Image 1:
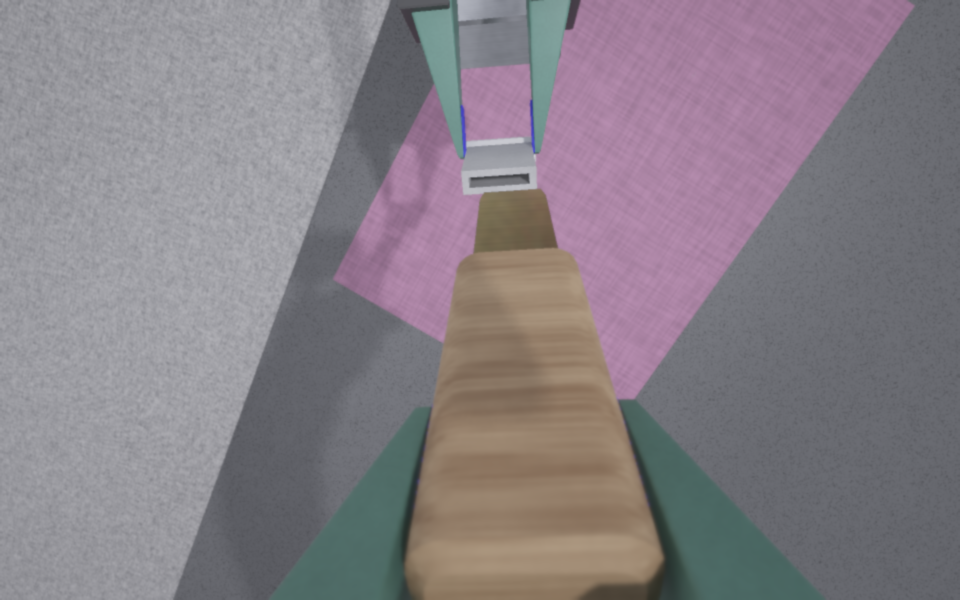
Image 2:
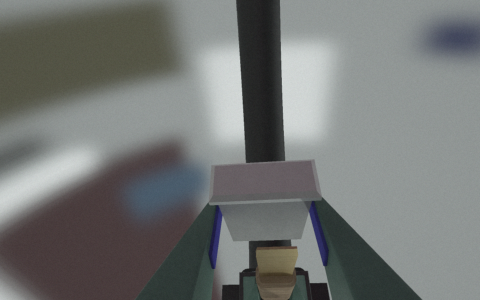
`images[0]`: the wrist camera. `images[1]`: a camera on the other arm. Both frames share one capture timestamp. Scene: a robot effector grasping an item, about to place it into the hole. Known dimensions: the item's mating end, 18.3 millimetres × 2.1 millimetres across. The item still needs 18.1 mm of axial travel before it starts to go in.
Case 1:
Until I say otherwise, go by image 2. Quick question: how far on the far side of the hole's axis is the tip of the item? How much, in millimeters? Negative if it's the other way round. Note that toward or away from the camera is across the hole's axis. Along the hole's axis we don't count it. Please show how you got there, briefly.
Image 2: tip at x=277, y=248, hole at x=266, y=229
Image 1: tip at x=512, y=192, hole at x=499, y=180
Let g be the gap along the axis, d the offset away from image 2's camera, and s the offset to the right in image 2
s ≈ 4.1 mm
In image 2 it looks 7.5 mm out along the axis: 0.32 g - 0.94 d + 0.06 s = 7.5
In image 1 it looks 3.2 mm out along the axis: 0.28 g + 0.95 d - 0.14 s = 3.2
Solving: g = 18.4 mm, d = -1.5 mm
So: -1.5

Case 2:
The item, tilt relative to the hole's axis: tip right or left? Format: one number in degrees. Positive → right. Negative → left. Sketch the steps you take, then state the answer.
Tip at x=277, y=248
50 mm back along its center line: x=275, y=272
If it were straight, that would be at x=275, y=272
The difference has a component of 0.0 px right
At about 1.78 px/mm, that's 0.0 / 1.78 = 0.0 mm
Its back end leans asin(0.0 / 50) = 0° that way
So: 0

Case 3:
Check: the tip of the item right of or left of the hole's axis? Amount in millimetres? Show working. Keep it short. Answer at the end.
Tip at x=277, y=248, hole at x=266, y=229
Gap along the axis ≈ 18.1 mm
Pushed straight in, it lands at x=277, y=233
Its miss has a component of 11.5 px right
Scale that way ≈ 2.8 px/mm
Offset = 11.5 / 2.8 = 4.1 mm
So: 4.1 mm right

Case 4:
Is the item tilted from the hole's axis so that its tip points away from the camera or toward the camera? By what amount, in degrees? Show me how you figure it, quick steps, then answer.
Tip at x=277, y=248
50 mm back along its center line: x=275, y=272
If it were straight, that would be at x=275, y=272
The difference has a component of 0.0 px away from the camera
At about 1.91 px/mm, that's 0.0 / 1.91 = 0.0 mm
Its back end leans asin(0.0 / 50) = 0° that way
So: 0°
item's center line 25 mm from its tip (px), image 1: x=514, y=223
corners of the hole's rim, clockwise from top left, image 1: x=468, y=177, x=529, y=173, x=530, y=184, x=469, y=188
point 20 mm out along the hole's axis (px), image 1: x=498, y=200
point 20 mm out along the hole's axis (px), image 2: x=267, y=245
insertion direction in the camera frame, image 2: [-0.10, -0.59, -0.80]
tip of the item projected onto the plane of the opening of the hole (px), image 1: x=511, y=174
